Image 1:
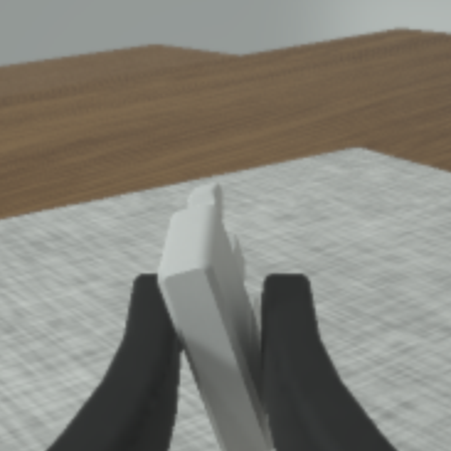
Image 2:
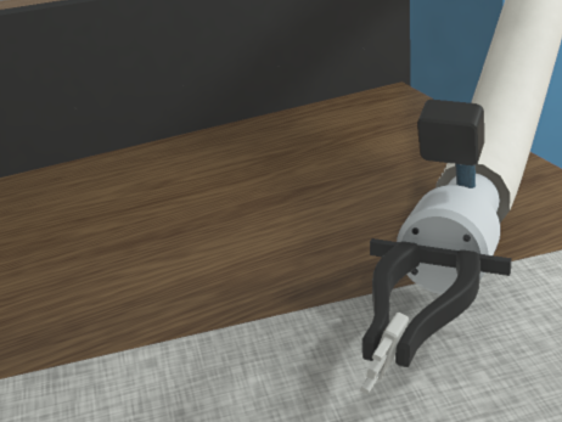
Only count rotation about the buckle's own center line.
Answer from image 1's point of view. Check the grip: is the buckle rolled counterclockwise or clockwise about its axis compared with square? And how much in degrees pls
18 degrees counterclockwise

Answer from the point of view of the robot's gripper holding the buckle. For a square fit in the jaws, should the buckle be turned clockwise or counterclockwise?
clockwise

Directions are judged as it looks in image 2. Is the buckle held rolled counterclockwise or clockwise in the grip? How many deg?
18 degrees clockwise

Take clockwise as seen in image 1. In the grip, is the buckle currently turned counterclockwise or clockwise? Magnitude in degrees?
18 degrees counterclockwise
